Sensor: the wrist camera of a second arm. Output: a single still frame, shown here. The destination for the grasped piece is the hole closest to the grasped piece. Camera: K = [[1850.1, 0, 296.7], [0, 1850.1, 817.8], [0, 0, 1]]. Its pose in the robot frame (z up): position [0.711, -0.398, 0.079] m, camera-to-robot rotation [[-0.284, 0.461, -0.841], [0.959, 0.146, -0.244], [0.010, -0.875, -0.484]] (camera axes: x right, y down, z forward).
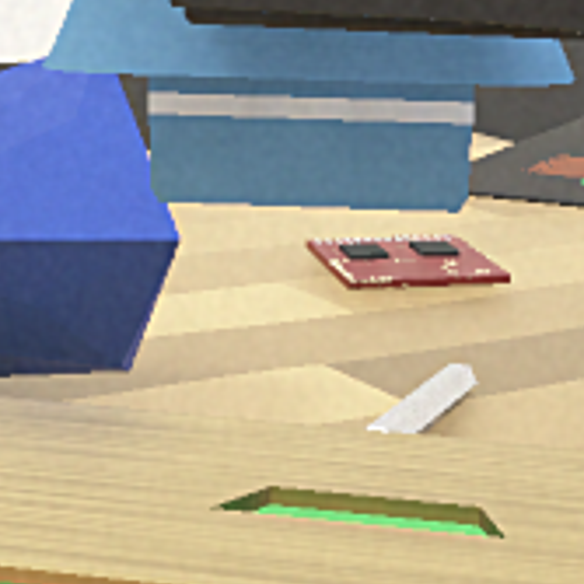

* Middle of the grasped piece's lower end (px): x=311, y=202
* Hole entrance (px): x=364, y=509
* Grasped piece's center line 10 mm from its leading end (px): x=314, y=75
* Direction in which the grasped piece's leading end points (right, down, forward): [-0.02, 0.90, 0.44]
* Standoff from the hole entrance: 26.5 mm
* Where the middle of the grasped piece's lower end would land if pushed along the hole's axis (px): x=307, y=501
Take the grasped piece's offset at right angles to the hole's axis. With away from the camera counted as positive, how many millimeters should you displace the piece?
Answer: -1.8 mm
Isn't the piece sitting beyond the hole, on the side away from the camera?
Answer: Yes
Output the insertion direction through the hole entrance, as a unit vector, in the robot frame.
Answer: [0.00, 0.00, -1.00]
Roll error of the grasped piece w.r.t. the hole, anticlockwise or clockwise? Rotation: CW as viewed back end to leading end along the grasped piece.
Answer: Anticlockwise
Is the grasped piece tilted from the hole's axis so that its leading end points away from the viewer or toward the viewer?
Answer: Toward
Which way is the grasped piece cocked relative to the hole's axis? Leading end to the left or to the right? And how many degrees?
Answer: 1° left
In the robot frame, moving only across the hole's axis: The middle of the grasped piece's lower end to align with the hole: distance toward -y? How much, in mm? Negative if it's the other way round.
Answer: -5.5
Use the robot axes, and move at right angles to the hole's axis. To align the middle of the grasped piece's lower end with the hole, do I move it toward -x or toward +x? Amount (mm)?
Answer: 0.4 mm +x
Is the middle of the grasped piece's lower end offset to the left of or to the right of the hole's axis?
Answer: Left
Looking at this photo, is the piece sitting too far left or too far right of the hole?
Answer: It's sitting too far left.
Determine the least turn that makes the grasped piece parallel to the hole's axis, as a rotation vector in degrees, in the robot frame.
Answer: [0, 3, 0]
